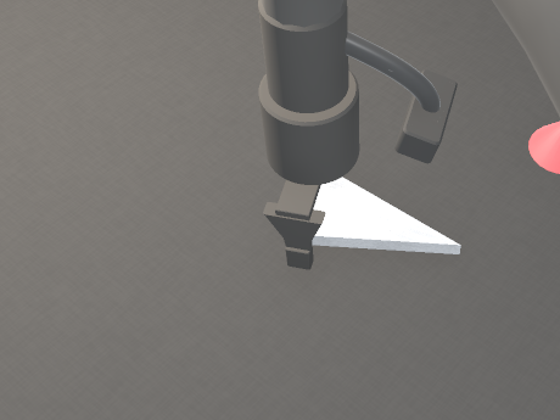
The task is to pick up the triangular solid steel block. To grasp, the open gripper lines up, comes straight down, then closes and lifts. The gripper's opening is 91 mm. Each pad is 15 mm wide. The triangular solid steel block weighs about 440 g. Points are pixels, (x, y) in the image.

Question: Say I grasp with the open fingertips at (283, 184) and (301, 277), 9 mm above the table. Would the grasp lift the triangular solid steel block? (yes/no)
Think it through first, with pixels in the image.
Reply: Way in: clear.
The fingers overlap it by 3 mm from their tips.
They meet a corner or a slope.
That's too steep for friction to hold.
Answer: no
